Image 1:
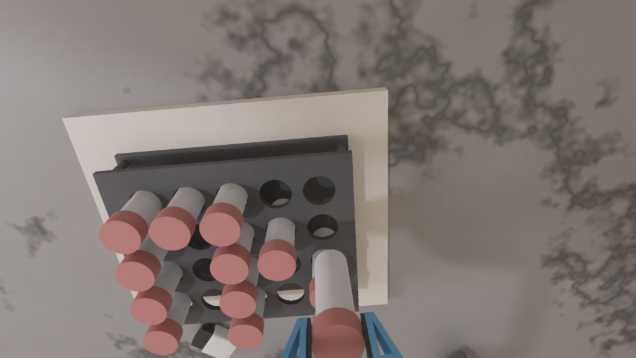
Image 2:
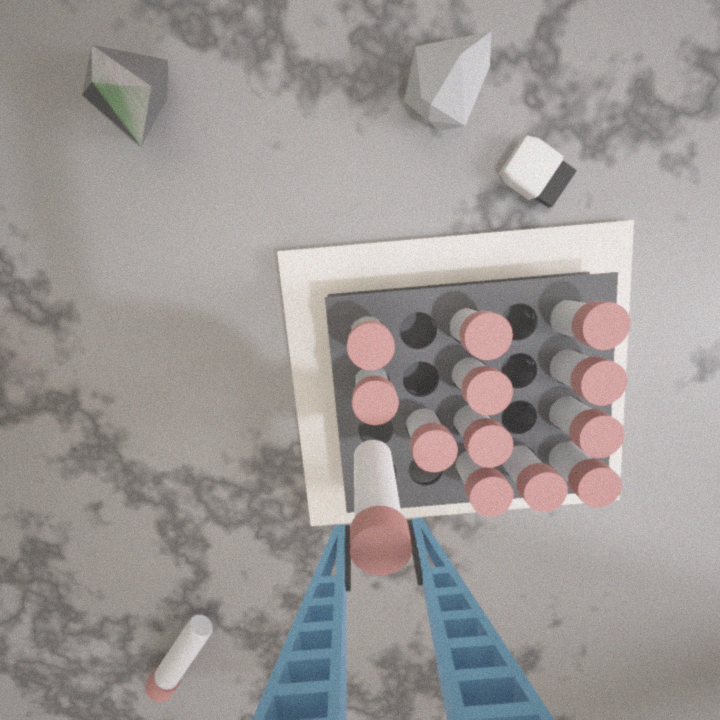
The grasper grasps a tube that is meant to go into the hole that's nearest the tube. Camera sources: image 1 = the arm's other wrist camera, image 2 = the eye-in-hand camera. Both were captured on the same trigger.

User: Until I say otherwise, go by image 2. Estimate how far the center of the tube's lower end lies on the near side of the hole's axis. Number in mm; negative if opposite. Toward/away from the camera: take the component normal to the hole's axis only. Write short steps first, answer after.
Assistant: Image 2: leading end at [372, 455], hole at [375, 429]
Image 1: leading end at [330, 262], hole at [322, 227]
Let g be the gap along the axis, d the offset away from image 2's camera, and s the offset to the right in image 2
s ≈ -3.3 mm
In image 2 it looks 11.3 mm out along the axis: 0.37 g + 0.93 d + 0.02 s = 11.3
In image 1 it looks 18.7 mm out along the axis: 0.56 g - 0.83 d + 0.06 s = 18.7
Solving: g = 32.6 mm, d = -0.8 mm
=> +0.8
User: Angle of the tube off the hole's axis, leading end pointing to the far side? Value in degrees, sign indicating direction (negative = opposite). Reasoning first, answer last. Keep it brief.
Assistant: If it were straight, the tube would be seen about 25° from end-on
It's seen about 31° from end-on
Its tail end leans 31 - 25 = 6° to the far side, so its leading end points to the near side
=> -6
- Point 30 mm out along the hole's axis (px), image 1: [324, 258]
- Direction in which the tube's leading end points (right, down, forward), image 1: [-0.02, -0.33, 0.94]
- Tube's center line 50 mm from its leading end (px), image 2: [379, 531]
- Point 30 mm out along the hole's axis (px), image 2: [379, 453]
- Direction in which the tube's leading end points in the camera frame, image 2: [-0.02, -0.33, 0.94]
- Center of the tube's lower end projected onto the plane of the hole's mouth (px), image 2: [369, 429]
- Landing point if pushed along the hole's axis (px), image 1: [328, 227]
